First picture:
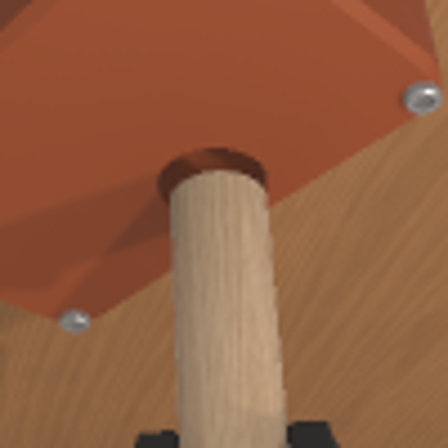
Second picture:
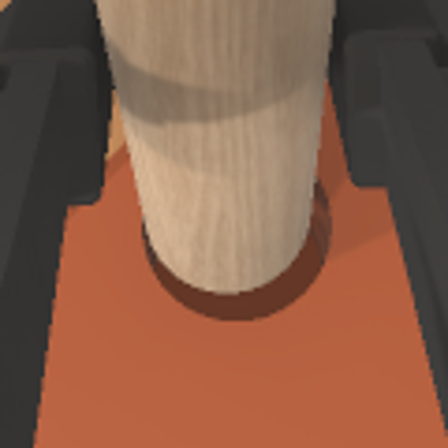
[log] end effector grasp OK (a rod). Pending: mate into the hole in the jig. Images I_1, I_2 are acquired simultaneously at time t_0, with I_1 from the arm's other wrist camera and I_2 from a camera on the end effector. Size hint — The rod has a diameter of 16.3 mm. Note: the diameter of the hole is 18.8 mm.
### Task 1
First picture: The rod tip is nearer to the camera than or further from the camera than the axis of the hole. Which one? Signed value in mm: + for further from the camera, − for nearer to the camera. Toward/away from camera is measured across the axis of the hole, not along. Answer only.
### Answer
+1
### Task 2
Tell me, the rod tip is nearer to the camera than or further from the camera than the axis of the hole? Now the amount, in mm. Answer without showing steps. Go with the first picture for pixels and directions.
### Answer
1 mm further
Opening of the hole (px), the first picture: [212, 183]
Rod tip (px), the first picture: [218, 201]
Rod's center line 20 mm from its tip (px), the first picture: [224, 299]
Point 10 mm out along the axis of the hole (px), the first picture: [214, 230]
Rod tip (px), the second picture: [227, 208]
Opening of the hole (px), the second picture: [237, 224]
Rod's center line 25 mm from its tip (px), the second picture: [224, 137]
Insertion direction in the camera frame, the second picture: [-0.01, 0.45, 0.89]
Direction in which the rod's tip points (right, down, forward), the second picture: [-0.01, 0.45, 0.89]
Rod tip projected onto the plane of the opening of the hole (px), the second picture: [228, 216]
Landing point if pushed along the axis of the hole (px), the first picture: [217, 186]
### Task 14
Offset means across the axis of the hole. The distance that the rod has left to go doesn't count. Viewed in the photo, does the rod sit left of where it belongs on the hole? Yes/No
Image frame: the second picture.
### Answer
Yes
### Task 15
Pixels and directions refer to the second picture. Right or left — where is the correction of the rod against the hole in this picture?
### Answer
Right
